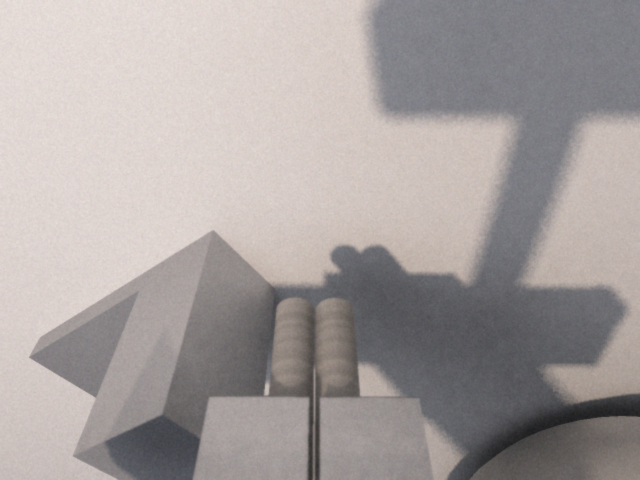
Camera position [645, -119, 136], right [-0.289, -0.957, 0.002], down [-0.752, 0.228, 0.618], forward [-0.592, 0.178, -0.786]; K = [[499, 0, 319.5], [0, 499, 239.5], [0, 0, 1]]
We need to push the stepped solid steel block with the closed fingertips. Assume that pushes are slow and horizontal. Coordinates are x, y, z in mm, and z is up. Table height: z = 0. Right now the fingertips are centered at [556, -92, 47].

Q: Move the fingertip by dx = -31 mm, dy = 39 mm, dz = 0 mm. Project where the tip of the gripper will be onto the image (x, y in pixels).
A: [221, 404]

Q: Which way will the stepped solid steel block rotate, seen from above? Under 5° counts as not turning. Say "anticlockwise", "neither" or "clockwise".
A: clockwise

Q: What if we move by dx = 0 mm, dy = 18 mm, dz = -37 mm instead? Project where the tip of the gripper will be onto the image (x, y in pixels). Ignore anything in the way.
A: [260, 237]
